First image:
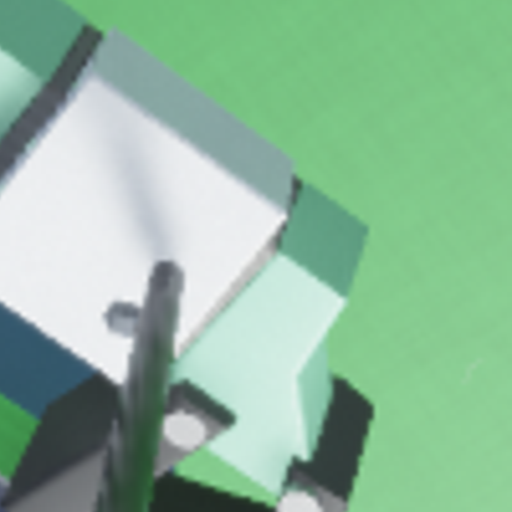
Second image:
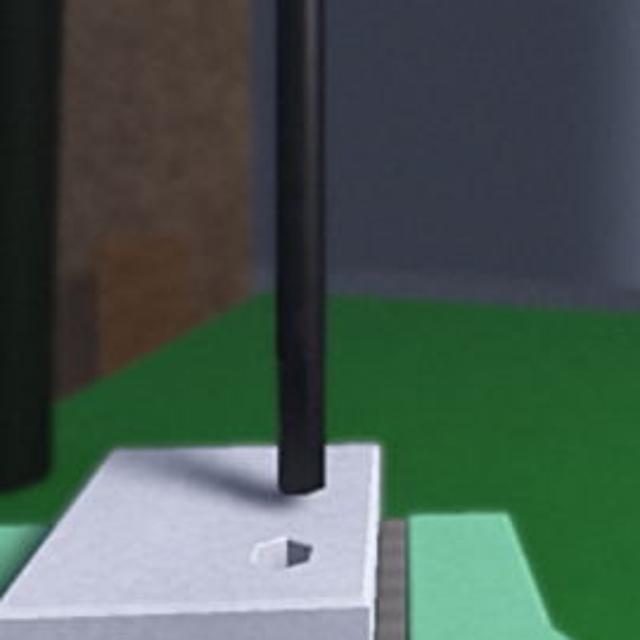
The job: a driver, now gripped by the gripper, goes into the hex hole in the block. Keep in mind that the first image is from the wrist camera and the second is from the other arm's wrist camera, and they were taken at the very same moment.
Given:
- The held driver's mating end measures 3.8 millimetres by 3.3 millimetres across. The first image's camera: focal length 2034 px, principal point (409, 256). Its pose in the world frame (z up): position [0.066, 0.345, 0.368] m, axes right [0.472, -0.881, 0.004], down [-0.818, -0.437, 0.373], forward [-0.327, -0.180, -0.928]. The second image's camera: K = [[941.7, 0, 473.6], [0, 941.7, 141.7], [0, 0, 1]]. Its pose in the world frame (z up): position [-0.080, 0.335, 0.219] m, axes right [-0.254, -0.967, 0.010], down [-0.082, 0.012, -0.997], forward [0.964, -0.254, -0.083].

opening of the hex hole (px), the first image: (122, 318)
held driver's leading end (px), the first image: (167, 276)
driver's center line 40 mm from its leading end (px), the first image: (134, 443)
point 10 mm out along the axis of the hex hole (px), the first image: (109, 361)
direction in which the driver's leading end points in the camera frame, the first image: [-0.05, -0.31, 0.95]
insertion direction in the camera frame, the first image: [-0.01, -0.37, 0.93]
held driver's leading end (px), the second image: (301, 488)
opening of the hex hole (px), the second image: (282, 553)
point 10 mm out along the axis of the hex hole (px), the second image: (281, 409)
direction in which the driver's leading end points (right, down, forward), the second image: [0.00, 1.00, 0.01]
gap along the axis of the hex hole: 1.4 mm
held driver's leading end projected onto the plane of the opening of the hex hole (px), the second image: (301, 505)
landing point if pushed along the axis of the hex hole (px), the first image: (168, 270)
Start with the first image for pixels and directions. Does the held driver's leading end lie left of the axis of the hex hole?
no
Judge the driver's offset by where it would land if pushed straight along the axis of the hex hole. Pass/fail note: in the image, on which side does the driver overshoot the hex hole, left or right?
Right
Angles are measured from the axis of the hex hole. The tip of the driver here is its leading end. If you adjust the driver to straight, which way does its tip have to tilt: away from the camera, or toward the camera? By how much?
Toward the camera, 4 degrees
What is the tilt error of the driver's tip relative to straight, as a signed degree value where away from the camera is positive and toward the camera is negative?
+4°
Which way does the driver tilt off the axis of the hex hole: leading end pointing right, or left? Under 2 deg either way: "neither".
neither
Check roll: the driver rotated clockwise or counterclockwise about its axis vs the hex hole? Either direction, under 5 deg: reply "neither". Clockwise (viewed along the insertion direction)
counterclockwise
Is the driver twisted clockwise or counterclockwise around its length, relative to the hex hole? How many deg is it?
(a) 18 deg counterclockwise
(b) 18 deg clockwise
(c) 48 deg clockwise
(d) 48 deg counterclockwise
a
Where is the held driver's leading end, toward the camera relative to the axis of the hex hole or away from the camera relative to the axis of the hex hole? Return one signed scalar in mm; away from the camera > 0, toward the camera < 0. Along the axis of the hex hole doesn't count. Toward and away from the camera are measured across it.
-6.2
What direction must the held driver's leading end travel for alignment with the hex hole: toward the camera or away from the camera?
away
